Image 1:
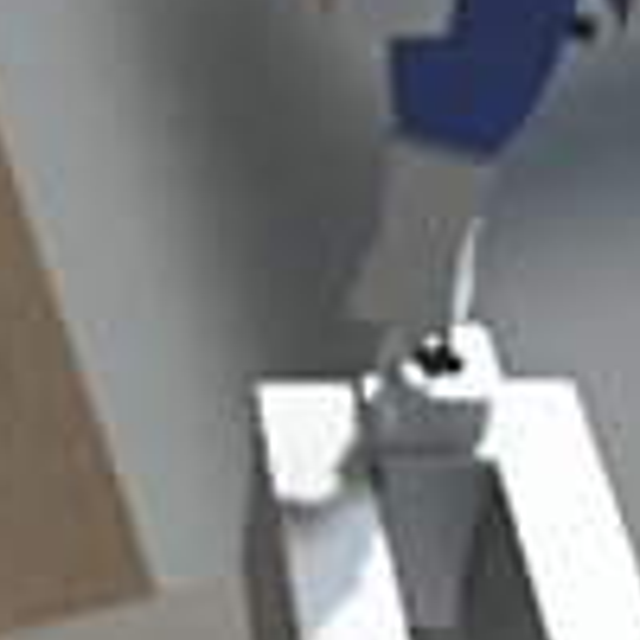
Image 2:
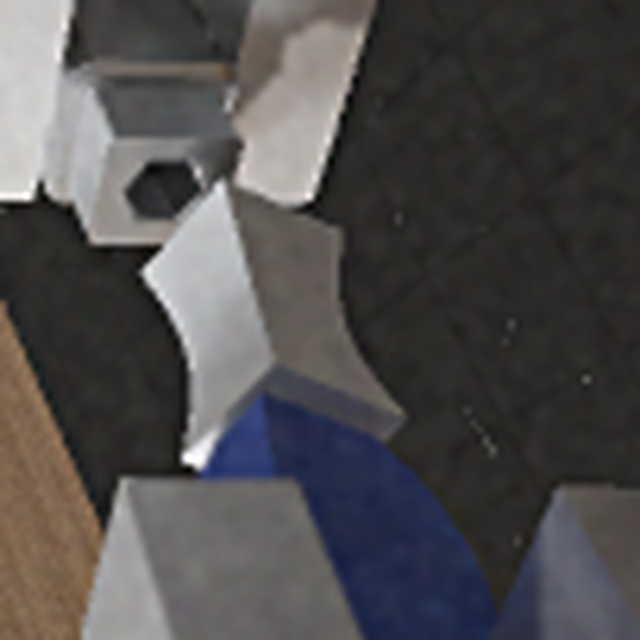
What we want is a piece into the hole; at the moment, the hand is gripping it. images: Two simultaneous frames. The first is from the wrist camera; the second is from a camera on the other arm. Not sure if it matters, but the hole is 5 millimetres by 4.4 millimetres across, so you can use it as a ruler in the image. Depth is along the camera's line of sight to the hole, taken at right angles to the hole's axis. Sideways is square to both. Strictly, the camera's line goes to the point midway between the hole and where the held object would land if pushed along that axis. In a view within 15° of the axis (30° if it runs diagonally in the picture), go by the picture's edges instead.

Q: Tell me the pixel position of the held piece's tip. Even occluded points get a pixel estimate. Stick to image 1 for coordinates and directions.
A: (396, 354)
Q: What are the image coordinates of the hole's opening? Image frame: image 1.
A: (439, 361)
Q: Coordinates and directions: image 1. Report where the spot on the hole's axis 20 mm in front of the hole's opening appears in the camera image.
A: (477, 175)
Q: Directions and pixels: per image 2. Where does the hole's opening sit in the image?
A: (165, 191)
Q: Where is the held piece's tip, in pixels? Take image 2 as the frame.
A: (225, 200)
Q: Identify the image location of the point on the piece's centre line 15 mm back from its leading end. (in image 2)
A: (269, 355)
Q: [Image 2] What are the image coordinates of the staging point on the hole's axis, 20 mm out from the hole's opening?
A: (253, 381)
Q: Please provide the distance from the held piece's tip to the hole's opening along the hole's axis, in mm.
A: 0.8
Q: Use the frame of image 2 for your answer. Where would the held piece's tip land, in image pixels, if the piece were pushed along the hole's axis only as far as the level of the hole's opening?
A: (222, 193)
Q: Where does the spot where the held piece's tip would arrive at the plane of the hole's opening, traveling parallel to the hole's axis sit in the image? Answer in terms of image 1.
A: (395, 361)
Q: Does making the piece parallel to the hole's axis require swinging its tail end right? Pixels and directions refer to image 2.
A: Yes
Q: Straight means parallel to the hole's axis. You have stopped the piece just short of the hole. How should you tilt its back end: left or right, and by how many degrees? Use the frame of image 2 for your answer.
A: Right, 7°
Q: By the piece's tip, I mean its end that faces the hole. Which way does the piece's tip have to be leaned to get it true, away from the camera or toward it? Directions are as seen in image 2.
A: Away
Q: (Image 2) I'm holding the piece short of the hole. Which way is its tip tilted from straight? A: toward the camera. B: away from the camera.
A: A
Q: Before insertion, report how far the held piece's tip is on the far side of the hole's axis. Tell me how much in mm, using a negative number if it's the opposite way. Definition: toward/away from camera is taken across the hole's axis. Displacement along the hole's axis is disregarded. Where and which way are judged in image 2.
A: 2.1
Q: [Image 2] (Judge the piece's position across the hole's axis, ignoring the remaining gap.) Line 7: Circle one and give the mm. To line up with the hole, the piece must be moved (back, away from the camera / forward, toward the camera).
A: Forward, toward the camera, 2.1 mm
